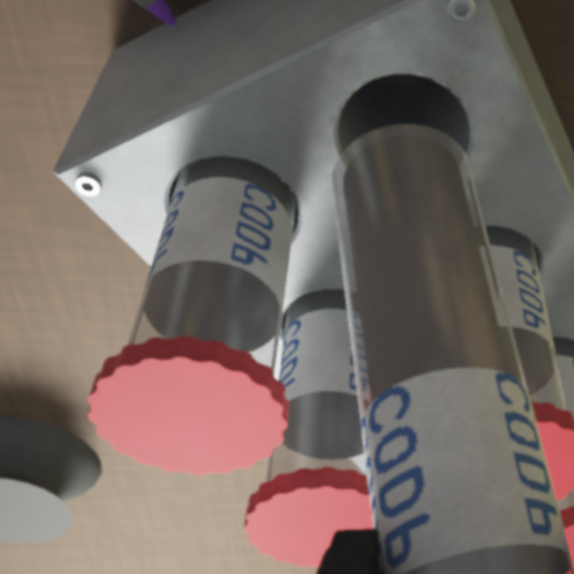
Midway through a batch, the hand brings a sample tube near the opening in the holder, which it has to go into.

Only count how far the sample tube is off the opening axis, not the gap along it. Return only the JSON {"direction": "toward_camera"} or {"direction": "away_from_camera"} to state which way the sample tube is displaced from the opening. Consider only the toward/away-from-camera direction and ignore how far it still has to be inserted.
{"direction": "toward_camera"}
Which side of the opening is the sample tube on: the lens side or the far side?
the lens side
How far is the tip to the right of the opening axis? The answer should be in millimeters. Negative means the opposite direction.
-1.0
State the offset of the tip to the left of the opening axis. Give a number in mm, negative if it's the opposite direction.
1.0
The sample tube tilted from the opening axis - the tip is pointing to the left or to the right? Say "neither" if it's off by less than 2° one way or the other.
Left
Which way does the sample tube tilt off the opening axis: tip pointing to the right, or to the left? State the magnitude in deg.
Left, 7°
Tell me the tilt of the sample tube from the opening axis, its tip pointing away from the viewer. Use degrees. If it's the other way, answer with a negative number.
-9
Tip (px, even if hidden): (401, 175)
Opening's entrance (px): (404, 137)
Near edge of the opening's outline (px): (403, 75)
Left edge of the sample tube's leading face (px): (338, 181)
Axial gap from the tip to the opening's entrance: 21.9 mm
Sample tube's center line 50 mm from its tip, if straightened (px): (405, 356)
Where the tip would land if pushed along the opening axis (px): (400, 118)
